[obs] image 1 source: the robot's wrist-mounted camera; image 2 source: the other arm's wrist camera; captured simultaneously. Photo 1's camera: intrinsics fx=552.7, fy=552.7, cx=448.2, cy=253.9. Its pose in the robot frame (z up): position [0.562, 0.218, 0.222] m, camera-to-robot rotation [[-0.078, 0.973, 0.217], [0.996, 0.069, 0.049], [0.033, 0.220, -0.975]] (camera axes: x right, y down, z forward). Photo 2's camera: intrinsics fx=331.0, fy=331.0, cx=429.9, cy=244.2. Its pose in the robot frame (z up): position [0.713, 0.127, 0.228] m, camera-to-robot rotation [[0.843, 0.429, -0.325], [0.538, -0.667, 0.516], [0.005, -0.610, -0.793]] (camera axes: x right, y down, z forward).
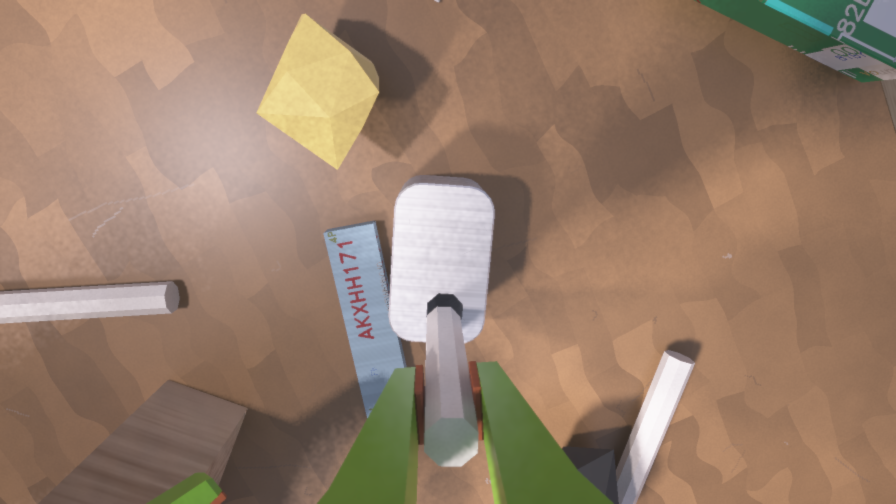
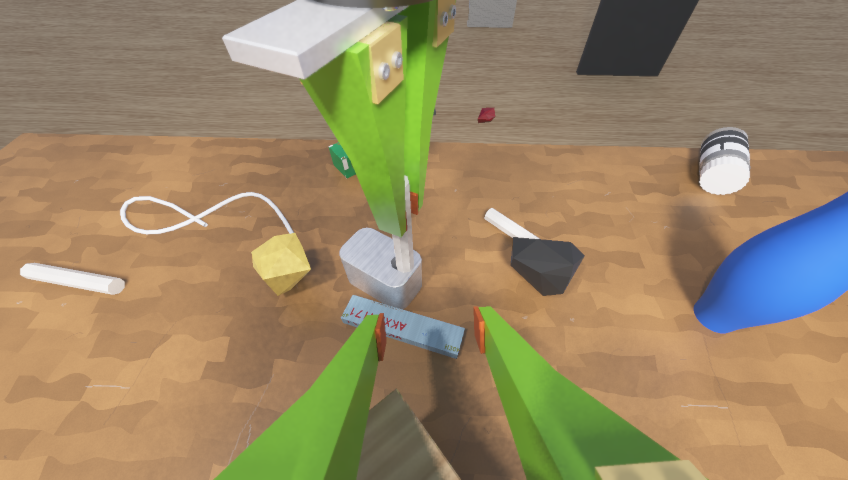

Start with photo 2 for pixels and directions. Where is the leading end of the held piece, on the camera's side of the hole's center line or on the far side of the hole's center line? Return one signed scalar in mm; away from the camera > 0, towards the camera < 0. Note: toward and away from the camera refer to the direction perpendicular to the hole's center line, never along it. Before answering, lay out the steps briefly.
Photo 2: tip at [405, 265], hole at [400, 262]
Photo 1: tip at [443, 322], hole at [444, 310]
Let g be the gap along the axis, d the offset away from photo 2's camera, and s the offset to the right in photo 2
s ≈ 3.2 mm
In photo 2 it looks -2.4 mm out along the axis: 0.57 g + 0.82 d - 0.01 s = -2.4
In photo 1 it looks 4.2 mm out along the axis: 0.32 g - 0.5 d + 0.81 s = 4.2
Solving: g = 0.2 mm, d = -3.1 mm
Final answer: -3.1
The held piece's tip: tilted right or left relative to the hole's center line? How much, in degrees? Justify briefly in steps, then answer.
Tip at [405, 265]
20 mm back along its center line: [403, 248]
If it were straight, that would be at [403, 248]
The difference has a component of 0.0 px right
At about 1.53 px/mm, that's 0.0 / 1.53 = 0.0 mm
Its tail end leans asin(0.0 / 20) = 0° that way
Final answer: 0 degrees
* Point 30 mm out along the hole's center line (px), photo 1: [447, 342]
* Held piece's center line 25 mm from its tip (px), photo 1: [445, 350]
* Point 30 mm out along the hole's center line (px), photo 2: [397, 235]
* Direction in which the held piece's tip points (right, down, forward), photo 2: [0.00, 0.61, 0.79]
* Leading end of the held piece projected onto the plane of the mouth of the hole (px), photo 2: [405, 265]
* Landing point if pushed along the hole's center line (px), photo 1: [443, 322]
